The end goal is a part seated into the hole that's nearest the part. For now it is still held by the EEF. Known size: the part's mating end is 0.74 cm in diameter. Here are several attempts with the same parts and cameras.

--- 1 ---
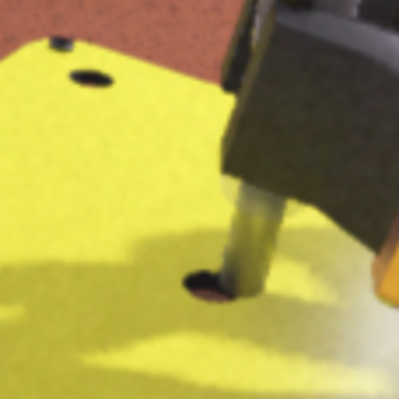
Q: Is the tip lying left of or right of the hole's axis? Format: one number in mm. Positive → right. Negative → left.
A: 4.1
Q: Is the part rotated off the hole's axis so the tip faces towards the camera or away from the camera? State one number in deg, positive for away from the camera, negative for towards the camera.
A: 12
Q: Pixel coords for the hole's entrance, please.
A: [212, 286]

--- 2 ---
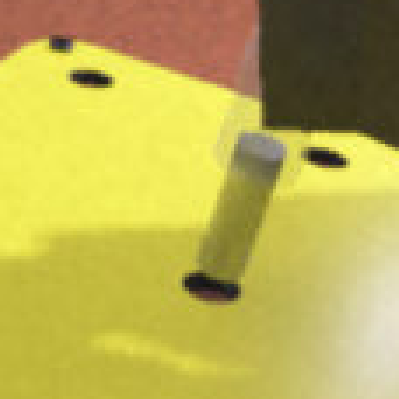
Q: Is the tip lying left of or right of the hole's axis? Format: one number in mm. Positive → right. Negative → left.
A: 0.5
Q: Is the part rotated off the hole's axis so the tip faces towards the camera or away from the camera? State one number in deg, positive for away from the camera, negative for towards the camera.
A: 2
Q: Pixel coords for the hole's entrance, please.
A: [212, 286]

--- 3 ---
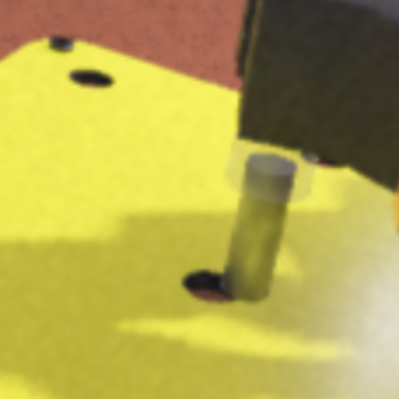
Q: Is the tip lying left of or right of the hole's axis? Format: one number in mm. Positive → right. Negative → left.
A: 4.9
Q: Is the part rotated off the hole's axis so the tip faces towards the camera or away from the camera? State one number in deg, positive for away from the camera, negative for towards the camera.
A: -1
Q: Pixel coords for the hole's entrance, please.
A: [212, 286]
